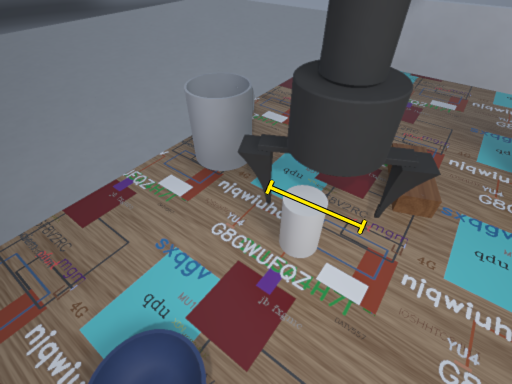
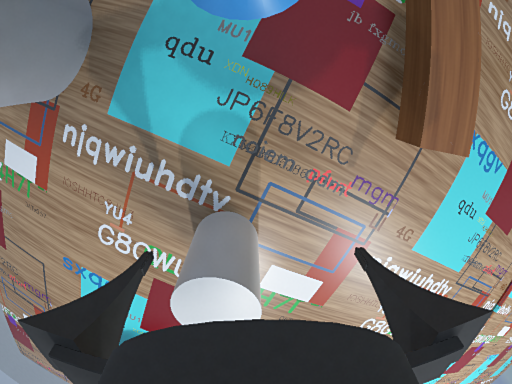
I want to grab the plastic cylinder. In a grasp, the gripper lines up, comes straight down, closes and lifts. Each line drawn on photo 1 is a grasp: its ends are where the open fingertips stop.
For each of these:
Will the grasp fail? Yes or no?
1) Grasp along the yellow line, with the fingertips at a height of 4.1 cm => Yes
